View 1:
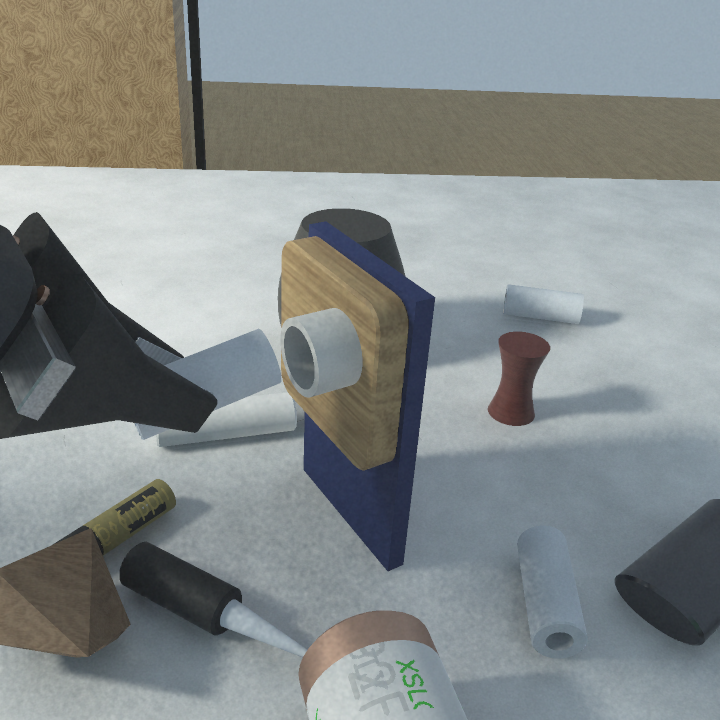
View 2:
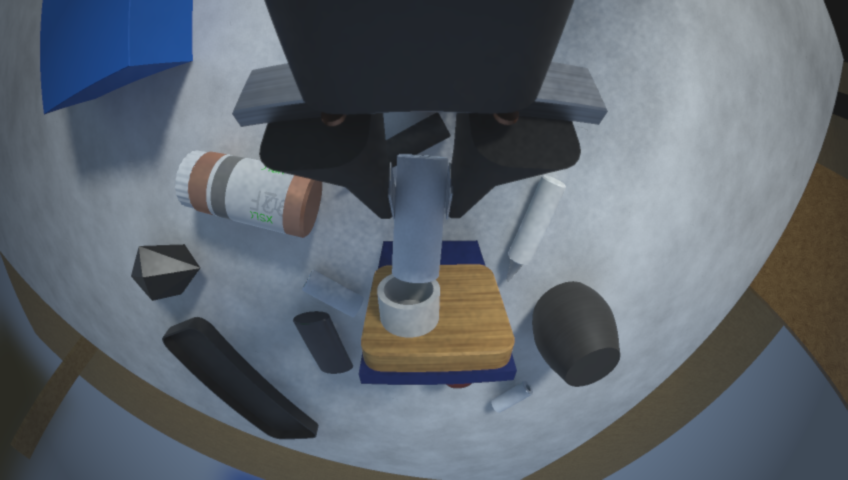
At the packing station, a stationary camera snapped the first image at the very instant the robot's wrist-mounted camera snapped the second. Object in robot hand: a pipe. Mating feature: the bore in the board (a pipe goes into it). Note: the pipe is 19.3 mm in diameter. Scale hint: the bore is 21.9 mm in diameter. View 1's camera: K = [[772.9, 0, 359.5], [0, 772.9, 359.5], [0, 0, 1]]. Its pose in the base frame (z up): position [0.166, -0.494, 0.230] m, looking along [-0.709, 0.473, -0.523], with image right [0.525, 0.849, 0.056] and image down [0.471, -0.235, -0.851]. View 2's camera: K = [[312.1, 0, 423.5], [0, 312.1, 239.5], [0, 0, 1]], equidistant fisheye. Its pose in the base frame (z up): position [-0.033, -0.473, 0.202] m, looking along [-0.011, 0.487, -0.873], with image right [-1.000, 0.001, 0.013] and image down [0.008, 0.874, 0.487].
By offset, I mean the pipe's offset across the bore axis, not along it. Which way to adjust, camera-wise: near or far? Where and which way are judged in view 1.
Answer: Near.

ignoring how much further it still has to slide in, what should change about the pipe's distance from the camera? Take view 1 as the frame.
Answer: make it closer

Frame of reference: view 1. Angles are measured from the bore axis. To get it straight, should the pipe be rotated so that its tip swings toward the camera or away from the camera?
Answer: Away from the camera

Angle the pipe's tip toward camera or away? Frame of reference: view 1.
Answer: away

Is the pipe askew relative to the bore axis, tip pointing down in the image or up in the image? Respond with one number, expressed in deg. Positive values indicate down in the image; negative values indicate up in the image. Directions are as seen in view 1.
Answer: -7.4
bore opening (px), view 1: (298, 358)
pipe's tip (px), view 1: (269, 356)
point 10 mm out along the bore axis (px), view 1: (271, 365)
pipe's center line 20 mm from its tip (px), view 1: (212, 378)
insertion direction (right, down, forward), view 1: [0.85, -0.23, 0.47]
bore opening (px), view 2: (408, 288)
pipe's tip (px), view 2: (415, 273)
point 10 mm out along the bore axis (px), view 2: (407, 269)
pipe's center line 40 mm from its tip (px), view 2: (421, 175)
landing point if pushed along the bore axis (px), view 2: (415, 290)
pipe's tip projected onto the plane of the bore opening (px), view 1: (294, 349)

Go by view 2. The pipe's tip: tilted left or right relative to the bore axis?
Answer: left

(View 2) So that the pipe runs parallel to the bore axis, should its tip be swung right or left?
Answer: right
